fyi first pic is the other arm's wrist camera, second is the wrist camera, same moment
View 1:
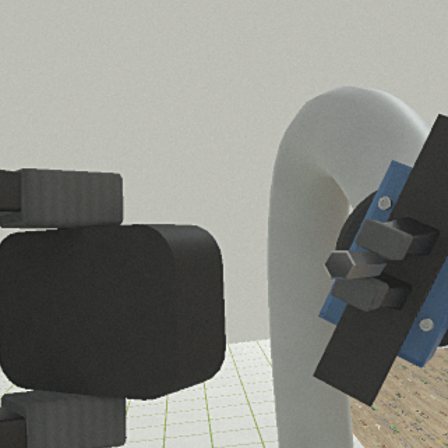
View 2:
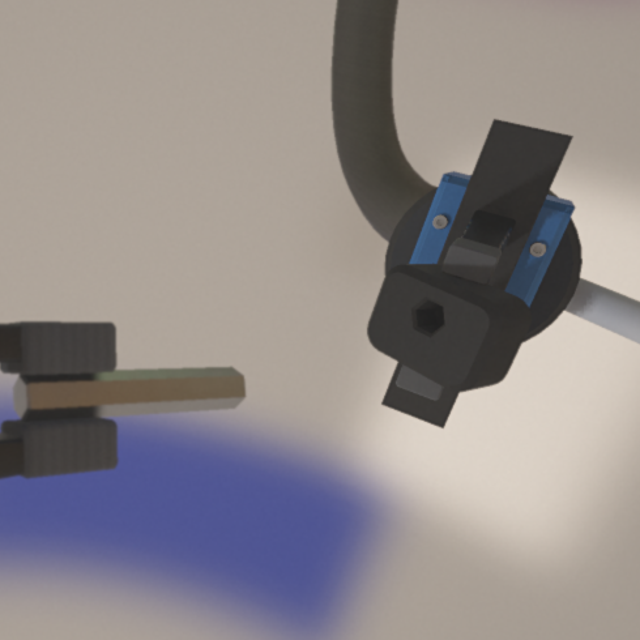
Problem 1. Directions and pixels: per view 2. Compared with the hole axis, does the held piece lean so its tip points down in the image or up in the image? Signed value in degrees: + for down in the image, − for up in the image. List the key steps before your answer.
Tip at (235, 387)
30 mm back along its center line: (95, 394)
If it were straight, that would be at (103, 408)
The difference has a component of 15.0 px up in the image
At about 5.95 px/mm, that's 15.0 / 5.95 = 2.5 mm
Its rear end leans asin(2.5 / 30) = 5° that way, so its tip points down in the image
So: +5
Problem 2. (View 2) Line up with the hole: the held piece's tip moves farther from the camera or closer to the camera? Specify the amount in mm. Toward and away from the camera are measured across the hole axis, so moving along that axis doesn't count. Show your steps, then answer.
View 2: tip at (235, 387), hole at (428, 317)
View 1: tip at (338, 264), hole at (138, 319)
Let g be the gap along the axis, d the offset away from view 2's camera, and s the offset downward in view 2
s ≈ 9.9 mm
In view 2 it looks 34.8 mm out along the axis: 0.53 g + 0.84 d - 0.04 s = 34.8
In view 1 it looks 50.2 mm out along the axis: 0.57 g - 0.61 d + 0.54 s = 50.2
Solving: g = 73.7 mm, d = -4.6 mm
So: 4.6 mm farther
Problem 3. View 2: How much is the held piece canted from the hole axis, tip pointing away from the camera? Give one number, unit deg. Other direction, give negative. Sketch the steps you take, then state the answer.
Tip at (235, 387)
30 mm back along its center line: (95, 394)
If it were straight, that would be at (103, 408)
The difference has a component of 7.4 px farther from the camera
At about 3.1 px/mm, that's 7.4 / 3.1 = 2.4 mm
Its rear end leans asin(2.4 / 30) = 5° that way, so its tip points closer to the camera
So: -5
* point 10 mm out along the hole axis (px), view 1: (170, 314)
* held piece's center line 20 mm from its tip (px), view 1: (356, 264)
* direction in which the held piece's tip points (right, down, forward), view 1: [-0.46, 0.02, -0.89]
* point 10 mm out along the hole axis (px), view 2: (405, 319)
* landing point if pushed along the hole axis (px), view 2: (449, 353)
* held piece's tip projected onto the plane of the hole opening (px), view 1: (183, 283)
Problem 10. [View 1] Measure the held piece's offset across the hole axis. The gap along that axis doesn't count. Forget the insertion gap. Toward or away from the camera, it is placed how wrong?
Too much toward the camera
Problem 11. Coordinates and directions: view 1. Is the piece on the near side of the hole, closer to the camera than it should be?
Yes
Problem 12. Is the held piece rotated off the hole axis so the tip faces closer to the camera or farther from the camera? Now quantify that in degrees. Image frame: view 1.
7 degrees closer
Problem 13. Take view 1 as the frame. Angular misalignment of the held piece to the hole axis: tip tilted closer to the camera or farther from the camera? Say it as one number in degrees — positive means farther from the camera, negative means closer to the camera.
-7
